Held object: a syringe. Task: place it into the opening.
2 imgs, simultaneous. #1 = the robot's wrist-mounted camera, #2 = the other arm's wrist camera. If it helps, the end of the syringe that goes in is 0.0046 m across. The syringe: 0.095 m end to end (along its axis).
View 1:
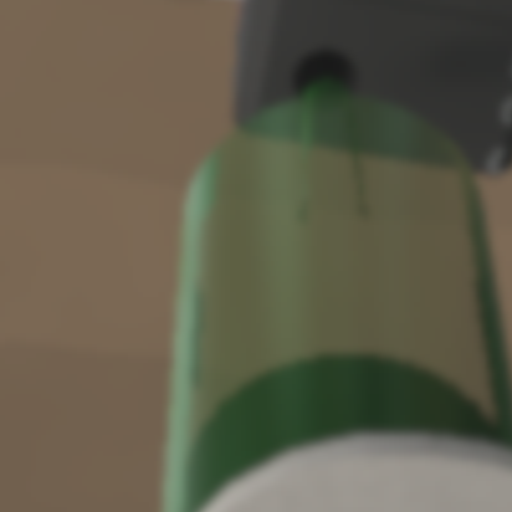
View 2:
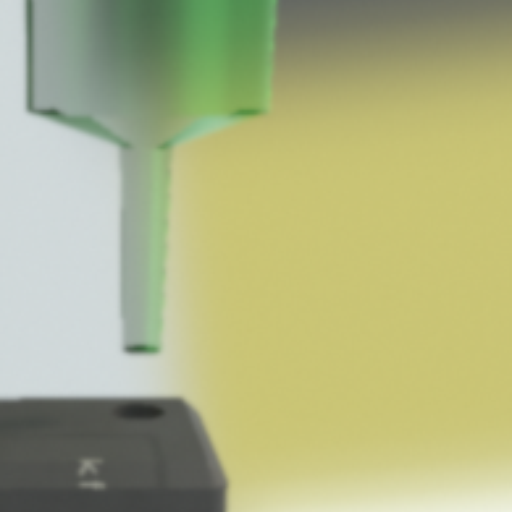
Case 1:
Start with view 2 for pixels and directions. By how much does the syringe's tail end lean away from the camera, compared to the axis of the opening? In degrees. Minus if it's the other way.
0.0
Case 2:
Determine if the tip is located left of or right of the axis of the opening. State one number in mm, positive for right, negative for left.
0
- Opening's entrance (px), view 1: [325, 80]
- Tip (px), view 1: [327, 101]
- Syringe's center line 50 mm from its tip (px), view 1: [345, 466]
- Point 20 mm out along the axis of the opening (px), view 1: [331, 195]
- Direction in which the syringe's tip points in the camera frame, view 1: [0.01, -0.53, 0.85]
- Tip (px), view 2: [141, 349]
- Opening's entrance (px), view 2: [137, 411]
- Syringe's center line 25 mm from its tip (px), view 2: [147, 68]
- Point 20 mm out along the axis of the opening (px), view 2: [141, 200]
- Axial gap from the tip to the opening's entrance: 6 mm
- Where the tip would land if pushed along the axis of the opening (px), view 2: [139, 414]
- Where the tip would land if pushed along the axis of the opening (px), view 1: [325, 67]
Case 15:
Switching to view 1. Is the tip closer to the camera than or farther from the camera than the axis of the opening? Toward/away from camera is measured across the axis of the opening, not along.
Closer
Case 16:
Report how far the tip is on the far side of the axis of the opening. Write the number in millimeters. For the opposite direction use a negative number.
-1
